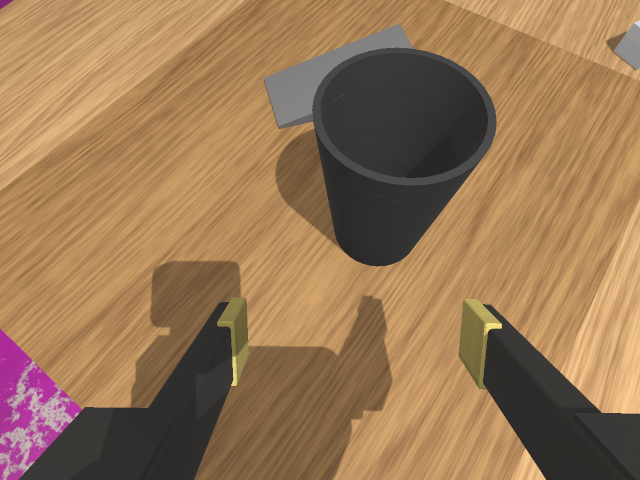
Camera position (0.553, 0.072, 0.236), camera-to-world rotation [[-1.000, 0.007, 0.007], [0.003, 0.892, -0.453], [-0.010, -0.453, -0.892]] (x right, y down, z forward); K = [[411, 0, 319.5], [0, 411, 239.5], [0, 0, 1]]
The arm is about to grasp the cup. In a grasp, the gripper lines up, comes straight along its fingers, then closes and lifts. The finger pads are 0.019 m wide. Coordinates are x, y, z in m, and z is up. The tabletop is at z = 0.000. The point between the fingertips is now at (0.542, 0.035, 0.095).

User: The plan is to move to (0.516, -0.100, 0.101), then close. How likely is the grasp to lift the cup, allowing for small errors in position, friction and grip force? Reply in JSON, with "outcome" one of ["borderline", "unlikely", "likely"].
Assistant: {"outcome": "unlikely"}

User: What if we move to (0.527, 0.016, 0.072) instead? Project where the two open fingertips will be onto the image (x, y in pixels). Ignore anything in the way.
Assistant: (295, 297) and (472, 298)

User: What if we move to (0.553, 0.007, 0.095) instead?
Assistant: (223, 255) and (419, 256)

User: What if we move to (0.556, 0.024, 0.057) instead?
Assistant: (231, 325) and (398, 327)

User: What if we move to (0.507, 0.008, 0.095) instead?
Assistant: (346, 256) and (543, 257)

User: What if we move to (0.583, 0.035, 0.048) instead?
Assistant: (173, 353) and (338, 355)

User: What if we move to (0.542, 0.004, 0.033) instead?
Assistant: (272, 299) and (415, 300)

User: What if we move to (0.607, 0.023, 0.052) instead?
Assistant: (123, 326) and (285, 327)
